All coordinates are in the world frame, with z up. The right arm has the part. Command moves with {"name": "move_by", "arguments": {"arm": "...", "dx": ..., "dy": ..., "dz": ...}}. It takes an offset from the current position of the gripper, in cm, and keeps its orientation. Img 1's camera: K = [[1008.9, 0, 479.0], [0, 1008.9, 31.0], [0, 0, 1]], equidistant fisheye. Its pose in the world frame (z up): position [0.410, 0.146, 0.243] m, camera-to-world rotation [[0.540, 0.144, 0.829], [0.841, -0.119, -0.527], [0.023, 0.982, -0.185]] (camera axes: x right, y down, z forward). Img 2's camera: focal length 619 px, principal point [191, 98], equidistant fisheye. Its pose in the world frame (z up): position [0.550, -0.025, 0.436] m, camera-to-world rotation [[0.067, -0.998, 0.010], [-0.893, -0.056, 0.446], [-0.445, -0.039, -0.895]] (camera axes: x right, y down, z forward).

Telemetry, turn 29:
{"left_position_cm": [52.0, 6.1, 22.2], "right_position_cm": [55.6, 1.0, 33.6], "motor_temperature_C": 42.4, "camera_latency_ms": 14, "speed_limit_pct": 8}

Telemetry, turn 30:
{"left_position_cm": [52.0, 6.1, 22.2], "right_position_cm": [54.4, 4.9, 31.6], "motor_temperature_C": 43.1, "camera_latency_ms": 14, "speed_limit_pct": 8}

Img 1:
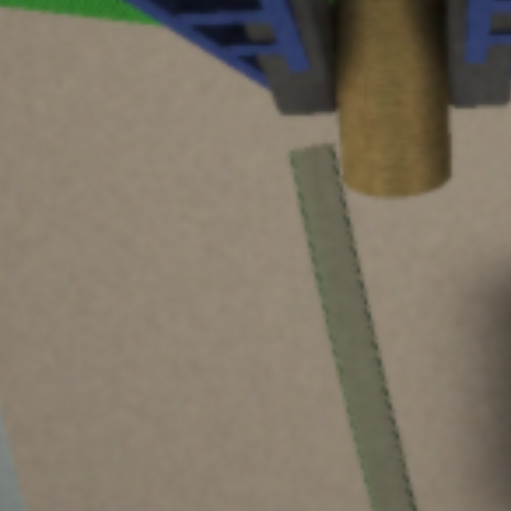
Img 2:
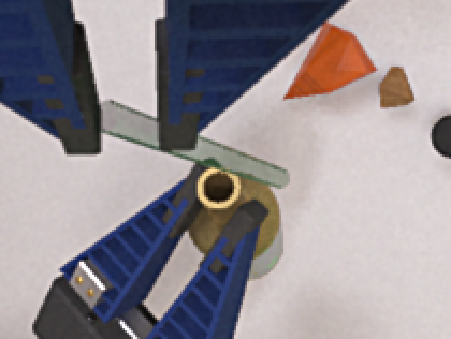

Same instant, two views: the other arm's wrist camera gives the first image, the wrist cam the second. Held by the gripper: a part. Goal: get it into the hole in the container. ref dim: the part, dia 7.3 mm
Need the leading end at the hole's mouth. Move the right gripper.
{"name": "move_by", "arguments": {"arm": "right", "dx": -0.5, "dy": 2.1, "dz": 0.5}}
